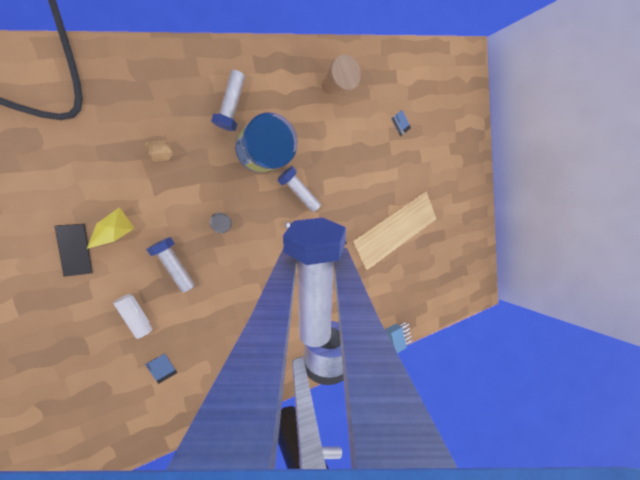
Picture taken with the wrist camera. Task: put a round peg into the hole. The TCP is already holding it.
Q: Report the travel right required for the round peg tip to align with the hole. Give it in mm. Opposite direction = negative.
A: 8.2

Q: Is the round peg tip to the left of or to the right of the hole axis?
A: Left

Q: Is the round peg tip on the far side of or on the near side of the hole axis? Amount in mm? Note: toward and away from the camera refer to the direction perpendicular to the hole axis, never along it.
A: Near side, 13.8 mm

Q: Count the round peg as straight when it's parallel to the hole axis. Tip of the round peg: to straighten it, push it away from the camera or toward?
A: Toward

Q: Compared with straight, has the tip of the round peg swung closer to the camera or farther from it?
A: farther

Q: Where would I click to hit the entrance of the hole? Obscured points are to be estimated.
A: (329, 337)

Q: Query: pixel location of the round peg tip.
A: (315, 334)

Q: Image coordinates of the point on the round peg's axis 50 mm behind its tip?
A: (315, 257)

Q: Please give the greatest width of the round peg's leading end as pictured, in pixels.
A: 31 px

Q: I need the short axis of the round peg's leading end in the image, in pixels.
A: 24 px

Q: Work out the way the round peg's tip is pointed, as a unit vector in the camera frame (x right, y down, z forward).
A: [-0.01, 0.87, 0.49]

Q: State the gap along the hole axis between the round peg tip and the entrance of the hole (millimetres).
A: 15.3 mm

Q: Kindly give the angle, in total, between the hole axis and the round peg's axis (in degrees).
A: 2.8°
